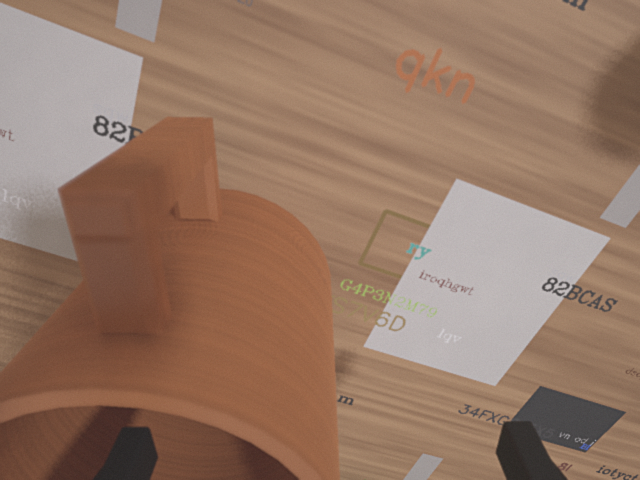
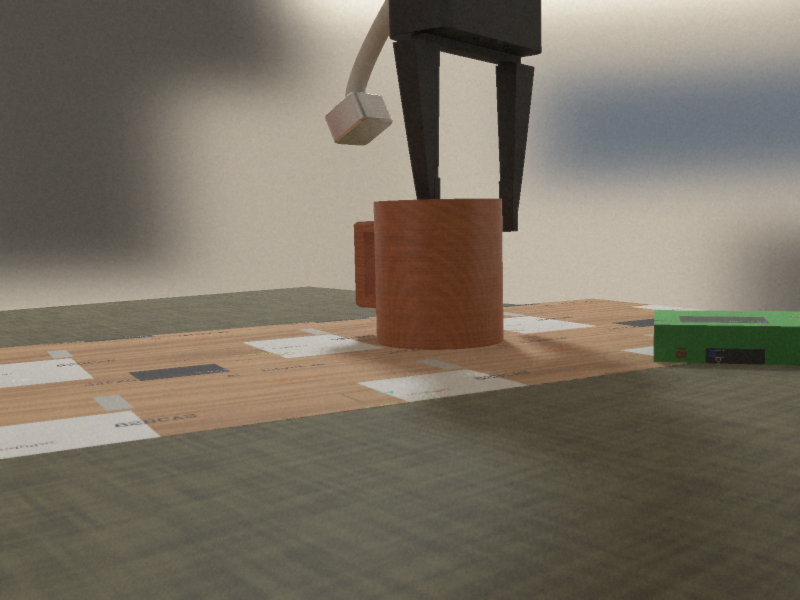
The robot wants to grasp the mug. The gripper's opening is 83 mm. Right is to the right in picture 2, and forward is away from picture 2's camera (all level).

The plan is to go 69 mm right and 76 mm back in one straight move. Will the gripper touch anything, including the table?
Yes
